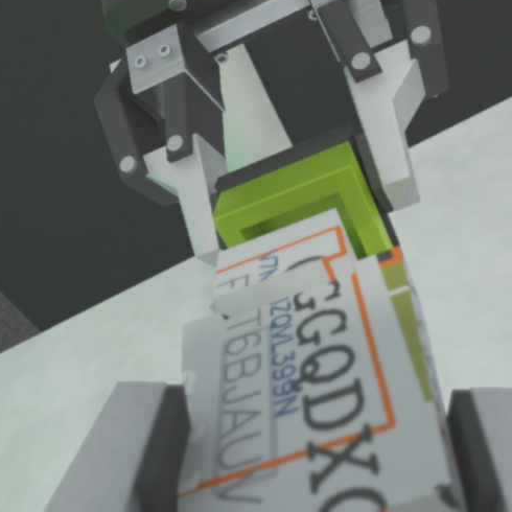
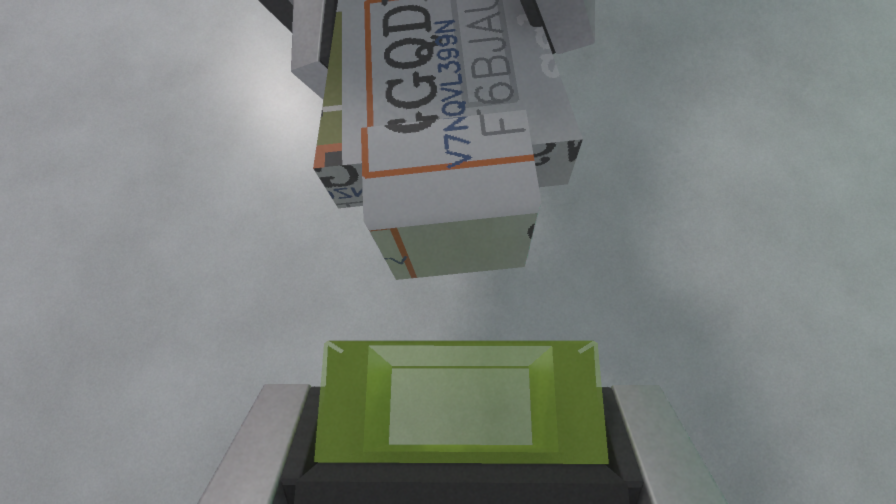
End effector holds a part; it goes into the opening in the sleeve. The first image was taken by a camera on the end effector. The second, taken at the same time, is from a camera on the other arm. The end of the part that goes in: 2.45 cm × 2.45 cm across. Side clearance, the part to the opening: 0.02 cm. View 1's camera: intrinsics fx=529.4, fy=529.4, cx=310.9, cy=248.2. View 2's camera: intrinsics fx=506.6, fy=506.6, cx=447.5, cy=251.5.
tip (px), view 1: (299, 275)
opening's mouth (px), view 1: (309, 254)
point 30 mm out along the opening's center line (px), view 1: (306, 339)
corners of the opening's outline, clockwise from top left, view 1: (239, 230), (338, 191), (377, 277), (284, 308)
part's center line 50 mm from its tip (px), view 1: (321, 498)
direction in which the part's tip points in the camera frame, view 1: [-0.07, -0.52, 0.85]
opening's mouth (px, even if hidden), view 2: (460, 357)
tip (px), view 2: (457, 251)
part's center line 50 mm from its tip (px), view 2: (433, 10)
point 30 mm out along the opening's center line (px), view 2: (459, 186)
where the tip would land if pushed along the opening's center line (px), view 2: (457, 352)
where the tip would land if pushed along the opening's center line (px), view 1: (302, 235)
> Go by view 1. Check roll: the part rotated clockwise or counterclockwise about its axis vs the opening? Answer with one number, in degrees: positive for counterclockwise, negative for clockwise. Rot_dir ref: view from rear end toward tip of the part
-2
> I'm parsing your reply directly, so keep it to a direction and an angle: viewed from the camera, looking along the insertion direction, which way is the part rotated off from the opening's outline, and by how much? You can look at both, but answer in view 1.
clockwise 2°
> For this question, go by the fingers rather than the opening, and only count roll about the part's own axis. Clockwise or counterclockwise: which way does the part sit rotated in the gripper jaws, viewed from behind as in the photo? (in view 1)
Counterclockwise
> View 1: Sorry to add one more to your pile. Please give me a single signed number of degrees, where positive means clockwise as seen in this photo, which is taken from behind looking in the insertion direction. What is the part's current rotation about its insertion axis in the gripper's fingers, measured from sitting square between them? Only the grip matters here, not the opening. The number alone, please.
-22
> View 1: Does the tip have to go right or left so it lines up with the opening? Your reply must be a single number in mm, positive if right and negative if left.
2.0
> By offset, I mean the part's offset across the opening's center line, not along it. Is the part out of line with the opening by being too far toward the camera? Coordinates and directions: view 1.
Yes
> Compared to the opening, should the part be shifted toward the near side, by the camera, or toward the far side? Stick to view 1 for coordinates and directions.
Toward the far side, 4.9 mm.
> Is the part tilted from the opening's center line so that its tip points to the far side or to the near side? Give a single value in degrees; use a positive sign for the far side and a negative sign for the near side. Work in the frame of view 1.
1
